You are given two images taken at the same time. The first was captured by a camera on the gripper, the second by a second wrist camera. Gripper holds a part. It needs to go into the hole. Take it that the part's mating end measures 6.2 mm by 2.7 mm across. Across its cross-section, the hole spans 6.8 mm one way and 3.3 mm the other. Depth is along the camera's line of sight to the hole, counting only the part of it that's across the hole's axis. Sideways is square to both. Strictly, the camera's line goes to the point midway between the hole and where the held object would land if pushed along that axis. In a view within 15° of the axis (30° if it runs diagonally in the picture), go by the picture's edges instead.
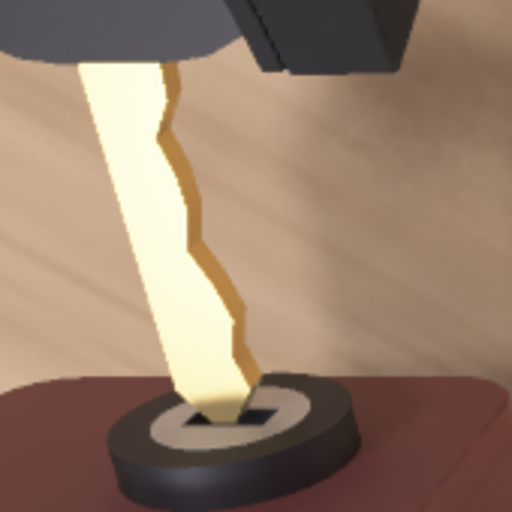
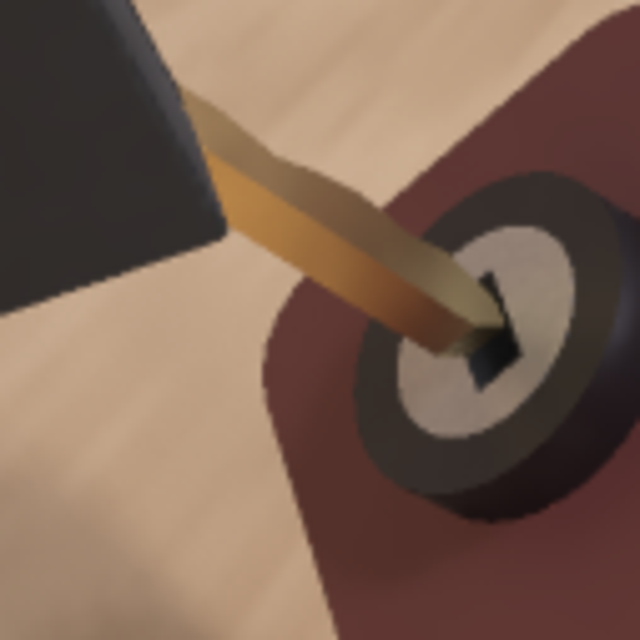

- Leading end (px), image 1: [231, 415]
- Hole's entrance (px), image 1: [231, 417]
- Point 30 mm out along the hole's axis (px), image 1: [139, 55]
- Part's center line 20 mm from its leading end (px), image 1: [164, 185]
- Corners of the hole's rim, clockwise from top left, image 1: [180, 426], [200, 409], [281, 409], [263, 426]
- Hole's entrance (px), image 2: [485, 330]
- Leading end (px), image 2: [481, 329]
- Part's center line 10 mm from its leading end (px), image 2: [340, 236]
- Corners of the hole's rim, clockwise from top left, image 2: [447, 306], [492, 268], [524, 355], [478, 394]
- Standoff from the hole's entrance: 0.2 mm
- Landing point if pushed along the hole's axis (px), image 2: [485, 330]
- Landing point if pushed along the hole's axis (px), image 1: [231, 417]

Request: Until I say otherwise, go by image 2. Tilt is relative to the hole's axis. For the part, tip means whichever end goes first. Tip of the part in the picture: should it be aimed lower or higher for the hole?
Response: higher

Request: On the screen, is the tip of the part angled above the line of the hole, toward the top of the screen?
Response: No

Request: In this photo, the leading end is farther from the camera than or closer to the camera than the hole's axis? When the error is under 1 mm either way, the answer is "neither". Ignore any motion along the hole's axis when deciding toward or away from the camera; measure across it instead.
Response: neither

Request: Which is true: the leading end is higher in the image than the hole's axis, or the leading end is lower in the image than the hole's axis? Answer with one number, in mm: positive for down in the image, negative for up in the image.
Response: 0.0

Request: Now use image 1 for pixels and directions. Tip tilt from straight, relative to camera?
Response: 3° away from the camera.
